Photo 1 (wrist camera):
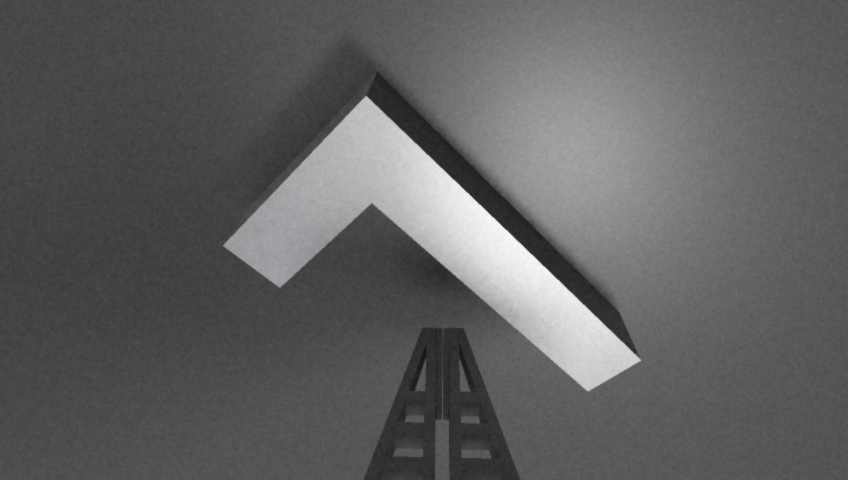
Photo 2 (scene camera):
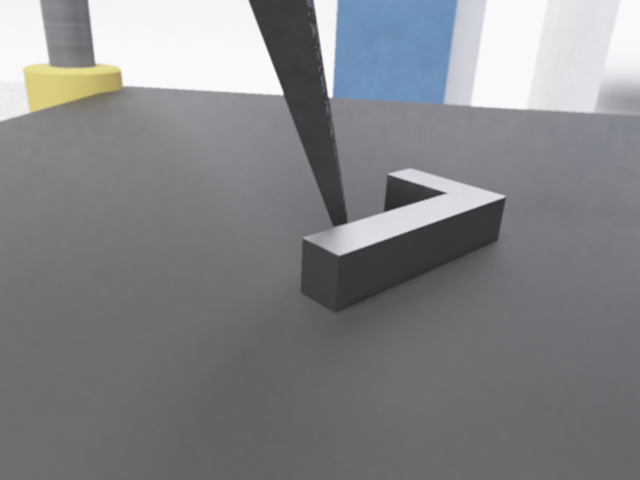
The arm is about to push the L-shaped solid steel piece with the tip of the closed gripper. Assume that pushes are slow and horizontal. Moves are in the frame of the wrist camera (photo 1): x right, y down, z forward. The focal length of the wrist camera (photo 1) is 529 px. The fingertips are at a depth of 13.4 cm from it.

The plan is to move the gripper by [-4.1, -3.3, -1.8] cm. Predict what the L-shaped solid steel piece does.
It slides, and turns clockwise by about 15° (seen from above).

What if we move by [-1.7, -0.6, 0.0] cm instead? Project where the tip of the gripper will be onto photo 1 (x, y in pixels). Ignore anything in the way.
[373, 307]

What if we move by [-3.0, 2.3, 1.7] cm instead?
[335, 402]

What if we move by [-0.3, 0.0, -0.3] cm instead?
[431, 335]

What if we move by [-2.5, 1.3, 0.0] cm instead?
[343, 382]
